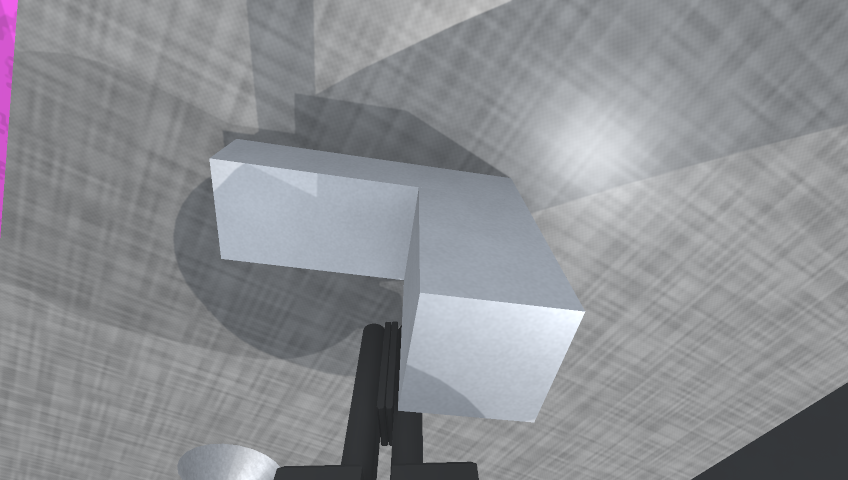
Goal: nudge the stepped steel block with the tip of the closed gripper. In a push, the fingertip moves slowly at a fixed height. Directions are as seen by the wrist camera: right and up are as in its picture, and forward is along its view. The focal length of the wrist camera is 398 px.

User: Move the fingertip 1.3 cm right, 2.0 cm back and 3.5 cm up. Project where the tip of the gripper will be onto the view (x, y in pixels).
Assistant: [434, 228]

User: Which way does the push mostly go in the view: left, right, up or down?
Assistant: up

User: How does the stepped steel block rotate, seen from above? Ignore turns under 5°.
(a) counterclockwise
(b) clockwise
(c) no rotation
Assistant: a
